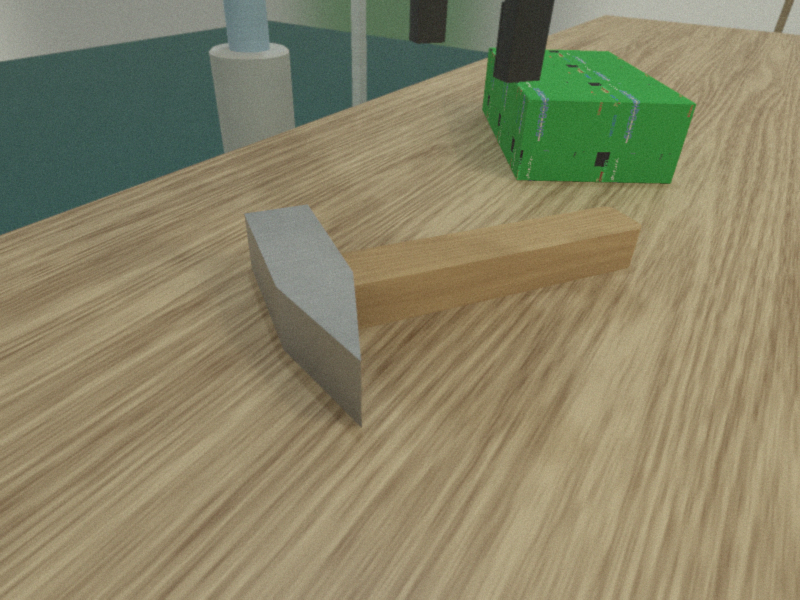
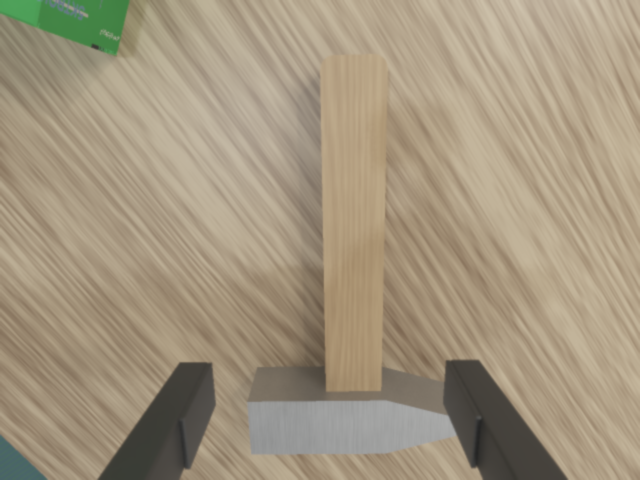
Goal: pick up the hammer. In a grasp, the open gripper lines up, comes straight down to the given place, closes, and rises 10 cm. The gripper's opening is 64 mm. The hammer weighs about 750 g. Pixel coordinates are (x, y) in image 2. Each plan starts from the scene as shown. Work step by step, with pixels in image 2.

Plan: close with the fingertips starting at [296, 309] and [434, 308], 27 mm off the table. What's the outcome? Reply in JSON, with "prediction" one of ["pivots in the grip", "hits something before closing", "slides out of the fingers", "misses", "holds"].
Way in: clear.
Between the pads: nothing. They close 4 mm short of it.
Answer: {"prediction": "misses"}

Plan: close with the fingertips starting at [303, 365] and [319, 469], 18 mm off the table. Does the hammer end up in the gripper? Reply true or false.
Way in: clear.
The fingers overlap it by 12 mm from their tips.
Width at the pads: 30 mm
Once gripped, the pads press on it head-on.
Weight: about 750 g
Center of mass: [345, 395], 19 mm horizontally from the middle of where it's gripped
The pads can hold that.
Answer: true

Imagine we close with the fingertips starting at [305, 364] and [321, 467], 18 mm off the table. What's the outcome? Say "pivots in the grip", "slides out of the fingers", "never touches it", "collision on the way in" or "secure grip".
Way in: clear.
The fingers overlap it by 12 mm from their tips.
Width at the pads: 31 mm
Once gripped, the pads press on it head-on.
Weight: about 750 g
Center of mass: [345, 395], 18 mm horizontally from the middle of where it's gripped
The pads can hold that.
Answer: secure grip
